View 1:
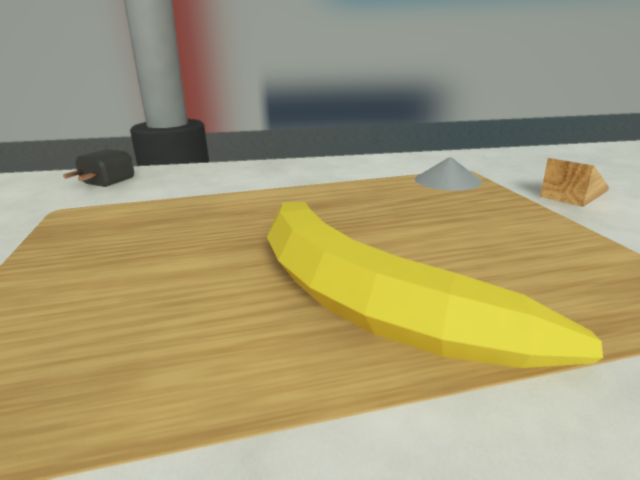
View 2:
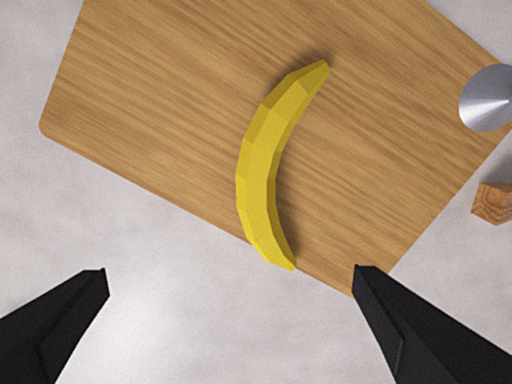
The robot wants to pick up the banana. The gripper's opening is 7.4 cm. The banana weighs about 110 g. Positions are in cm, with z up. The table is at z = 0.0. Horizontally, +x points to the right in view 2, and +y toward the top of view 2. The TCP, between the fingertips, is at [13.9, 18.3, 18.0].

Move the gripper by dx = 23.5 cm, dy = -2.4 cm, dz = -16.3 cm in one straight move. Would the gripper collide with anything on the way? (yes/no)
no
